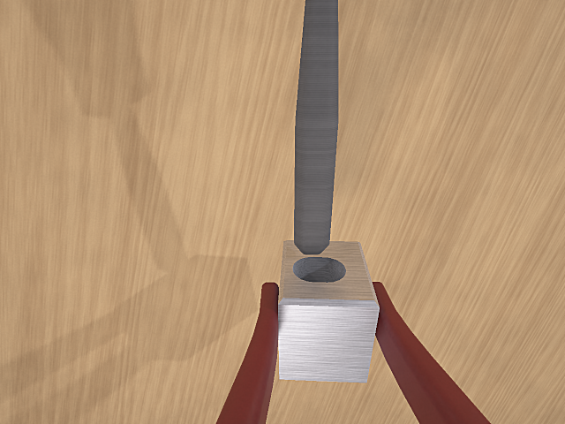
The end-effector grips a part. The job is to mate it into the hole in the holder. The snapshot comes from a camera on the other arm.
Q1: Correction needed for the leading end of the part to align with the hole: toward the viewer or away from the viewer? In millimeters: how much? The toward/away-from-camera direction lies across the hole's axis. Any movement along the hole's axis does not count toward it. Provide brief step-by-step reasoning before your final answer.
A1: Leading end at (311, 250), hole at (319, 269)
Gap along the axis ≈ 6.0 mm
Pushed straight in, it lands at (310, 263)
Its miss has a component of 4.9 px away from the viewer
Scale that way ≈ 1.56 px/mm
Offset = 4.9 / 1.56 = 3.1 mm
=> 3.1 mm toward

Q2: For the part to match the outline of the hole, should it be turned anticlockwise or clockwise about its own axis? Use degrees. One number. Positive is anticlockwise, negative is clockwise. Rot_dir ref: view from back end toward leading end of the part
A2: -4

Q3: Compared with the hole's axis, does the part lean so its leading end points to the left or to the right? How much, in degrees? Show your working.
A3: Leading end at (311, 250)
50 mm back along its center line: (316, 118)
If it were straight, that would be at (316, 117)
The difference has a component of 0.2 px to the right
At about 3.21 px/mm, that's 0.2 / 3.21 = 0.1 mm
Its back end leans asin(0.1 / 50) = 0° that way
=> 0°

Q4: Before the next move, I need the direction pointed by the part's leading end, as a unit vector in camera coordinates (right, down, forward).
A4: [0.01, 0.88, 0.47]

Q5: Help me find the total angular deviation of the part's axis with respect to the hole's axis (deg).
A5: 1
